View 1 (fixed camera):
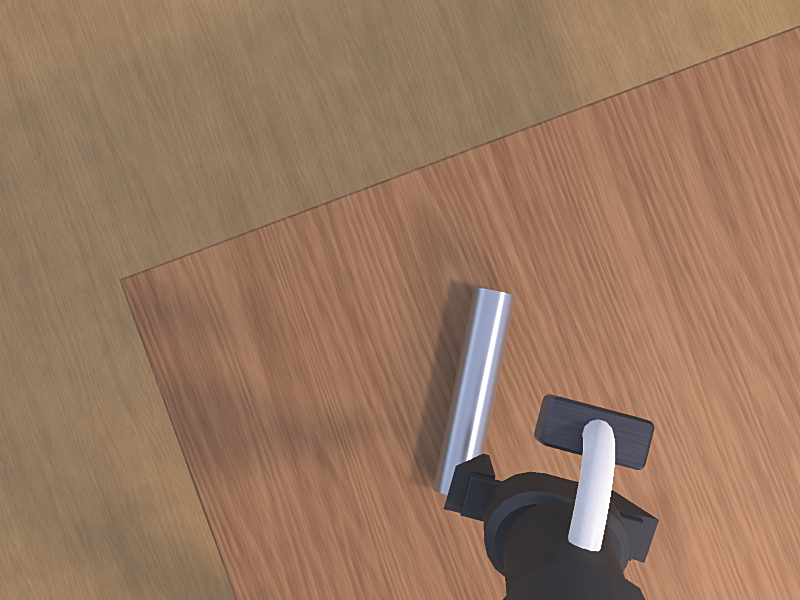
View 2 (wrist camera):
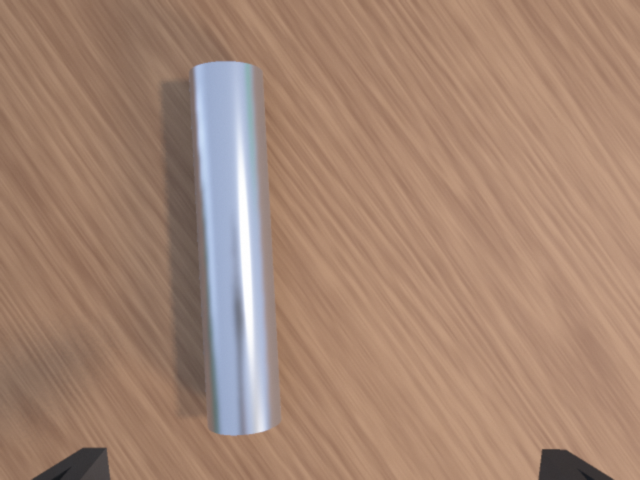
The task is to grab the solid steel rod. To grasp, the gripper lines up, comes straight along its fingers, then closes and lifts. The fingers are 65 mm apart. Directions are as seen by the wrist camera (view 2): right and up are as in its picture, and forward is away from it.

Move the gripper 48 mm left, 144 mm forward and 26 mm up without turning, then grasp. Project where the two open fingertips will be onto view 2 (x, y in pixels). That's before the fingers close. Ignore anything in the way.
[129, 261] and [284, 262]

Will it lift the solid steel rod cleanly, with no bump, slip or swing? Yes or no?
Yes
